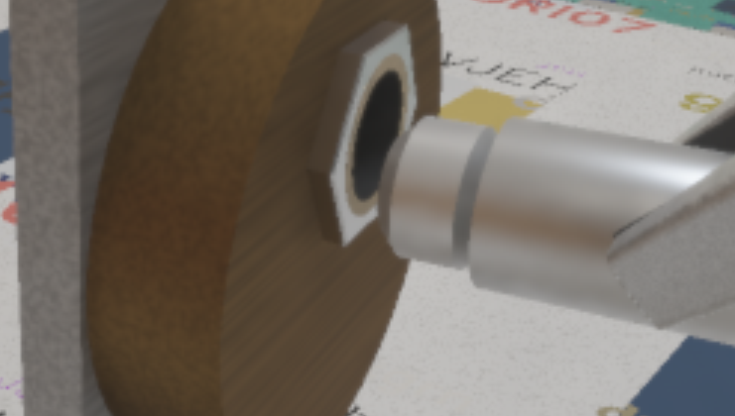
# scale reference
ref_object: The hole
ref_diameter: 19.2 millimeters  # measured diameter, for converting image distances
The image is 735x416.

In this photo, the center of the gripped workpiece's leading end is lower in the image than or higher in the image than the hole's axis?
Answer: lower

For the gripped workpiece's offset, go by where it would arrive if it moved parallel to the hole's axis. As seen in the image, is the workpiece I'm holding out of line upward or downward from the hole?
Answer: downward

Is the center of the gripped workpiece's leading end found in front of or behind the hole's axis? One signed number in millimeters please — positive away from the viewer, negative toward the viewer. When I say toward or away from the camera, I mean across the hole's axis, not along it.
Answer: -12

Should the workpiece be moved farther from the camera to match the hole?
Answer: Yes

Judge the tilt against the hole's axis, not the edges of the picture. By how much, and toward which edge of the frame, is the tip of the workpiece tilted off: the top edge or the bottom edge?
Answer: 2.1° toward the bottom edge

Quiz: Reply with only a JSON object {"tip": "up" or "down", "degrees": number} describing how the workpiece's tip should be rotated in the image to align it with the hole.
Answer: {"tip": "up", "degrees": 2.1}

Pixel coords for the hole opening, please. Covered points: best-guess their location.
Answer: (377, 136)

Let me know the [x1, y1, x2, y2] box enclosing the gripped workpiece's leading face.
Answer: [377, 133, 413, 231]

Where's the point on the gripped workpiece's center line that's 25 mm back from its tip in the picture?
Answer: (581, 219)

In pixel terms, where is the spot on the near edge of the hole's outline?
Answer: (356, 130)

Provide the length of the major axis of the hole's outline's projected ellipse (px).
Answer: 135 px

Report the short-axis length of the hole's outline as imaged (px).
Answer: 42 px

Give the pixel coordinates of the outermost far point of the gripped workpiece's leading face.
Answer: (410, 185)

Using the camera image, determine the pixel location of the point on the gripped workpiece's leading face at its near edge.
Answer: (380, 180)

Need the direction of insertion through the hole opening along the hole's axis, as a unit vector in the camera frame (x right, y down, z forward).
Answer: [-0.89, -0.26, 0.37]

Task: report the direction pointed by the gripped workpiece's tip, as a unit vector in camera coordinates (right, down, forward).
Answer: [-0.89, -0.23, 0.39]

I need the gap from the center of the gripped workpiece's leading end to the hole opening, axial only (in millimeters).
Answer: 8 mm

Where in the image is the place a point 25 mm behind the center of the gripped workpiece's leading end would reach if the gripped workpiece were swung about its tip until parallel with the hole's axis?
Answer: (580, 226)

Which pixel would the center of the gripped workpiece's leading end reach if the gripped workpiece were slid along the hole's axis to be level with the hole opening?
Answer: (340, 170)

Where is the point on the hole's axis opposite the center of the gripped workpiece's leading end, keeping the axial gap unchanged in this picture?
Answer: (430, 147)
